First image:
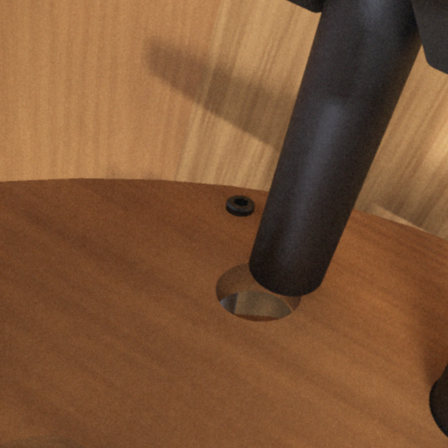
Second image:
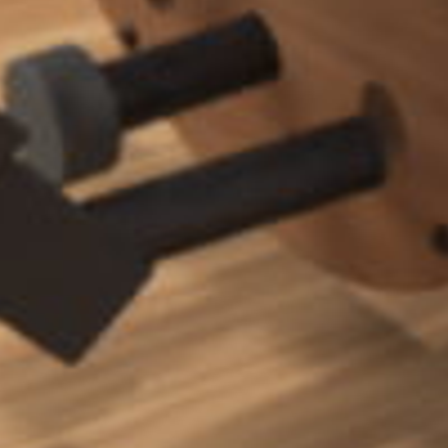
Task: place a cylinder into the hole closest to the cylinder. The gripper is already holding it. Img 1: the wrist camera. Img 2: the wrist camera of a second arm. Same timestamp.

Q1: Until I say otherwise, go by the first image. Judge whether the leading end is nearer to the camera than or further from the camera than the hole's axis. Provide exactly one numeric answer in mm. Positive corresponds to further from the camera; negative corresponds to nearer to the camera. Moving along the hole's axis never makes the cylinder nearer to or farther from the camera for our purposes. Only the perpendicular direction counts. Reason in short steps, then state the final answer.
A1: The first image: leading end at (287, 267), hole at (260, 290)
The second image: leading end at (368, 150), hole at (383, 120)
Let g be the gap along the axis, d the offset away from the first image's camera, and s the offset to the right in the first image
s ≈ 3.6 mm
In the first image it looks 4.5 mm out along the axis: 0.72 g + 0.7 d - 0.02 s = 4.5
In the second image it looks 3.8 mm across the axis (down is positive): 1.0 d - 0.06 s = 3.8
Solving: g = 2.4 mm, d = 4.0 mm
Answer: 4.0
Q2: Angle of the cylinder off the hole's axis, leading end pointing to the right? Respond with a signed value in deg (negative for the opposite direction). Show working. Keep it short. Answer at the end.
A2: Leading end at (287, 267)
30 mm back along its center line: (339, 123)
If it were straight, that would be at (324, 113)
The difference has a component of 15.9 px to the right
At about 7.2 px/mm, that's 15.9 / 7.2 = 2.2 mm
Its rear end leans asin(2.2 / 30) = 4° that way, so its leading end points to the left
Answer: -4
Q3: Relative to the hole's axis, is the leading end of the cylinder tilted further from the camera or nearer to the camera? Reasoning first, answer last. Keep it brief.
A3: If it were straight, the cylinder would be seen about 48° from end-on
It's seen about 45° from end-on
Its rear end leans 48 - 45 = 3° nearer to the camera, so its leading end points further from the camera
Answer: Further
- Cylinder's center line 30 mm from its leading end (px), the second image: (193, 207)
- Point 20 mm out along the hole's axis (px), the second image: (275, 162)
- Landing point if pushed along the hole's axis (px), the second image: (381, 145)
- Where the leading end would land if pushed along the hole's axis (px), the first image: (285, 277)
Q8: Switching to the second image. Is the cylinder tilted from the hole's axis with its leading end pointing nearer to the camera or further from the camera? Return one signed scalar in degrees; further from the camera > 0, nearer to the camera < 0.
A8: -4
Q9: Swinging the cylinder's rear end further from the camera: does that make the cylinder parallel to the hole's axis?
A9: No
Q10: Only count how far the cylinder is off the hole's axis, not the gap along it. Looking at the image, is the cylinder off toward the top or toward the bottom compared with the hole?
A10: It's off toward the bottom of the image.
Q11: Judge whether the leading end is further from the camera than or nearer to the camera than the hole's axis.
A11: Further
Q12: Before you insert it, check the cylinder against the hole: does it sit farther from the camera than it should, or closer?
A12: Farther
